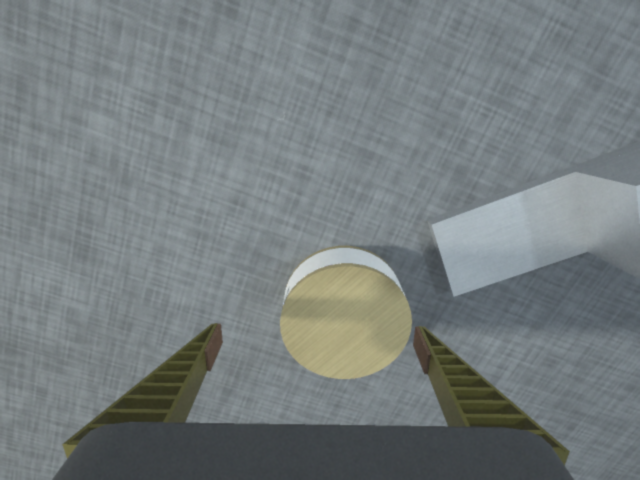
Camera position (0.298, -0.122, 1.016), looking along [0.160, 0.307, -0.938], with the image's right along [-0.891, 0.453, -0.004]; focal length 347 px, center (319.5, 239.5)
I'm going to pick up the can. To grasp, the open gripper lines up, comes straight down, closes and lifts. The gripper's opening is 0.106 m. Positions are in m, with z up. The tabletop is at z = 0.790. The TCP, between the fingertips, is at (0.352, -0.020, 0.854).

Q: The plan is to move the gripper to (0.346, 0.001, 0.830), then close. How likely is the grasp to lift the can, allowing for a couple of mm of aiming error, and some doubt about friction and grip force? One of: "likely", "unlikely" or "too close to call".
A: unlikely

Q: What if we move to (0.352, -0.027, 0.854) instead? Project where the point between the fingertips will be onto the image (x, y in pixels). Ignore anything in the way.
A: (312, 325)

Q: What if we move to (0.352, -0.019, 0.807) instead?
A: (319, 294)

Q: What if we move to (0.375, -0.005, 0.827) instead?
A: (298, 339)

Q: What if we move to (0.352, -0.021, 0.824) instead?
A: (317, 305)
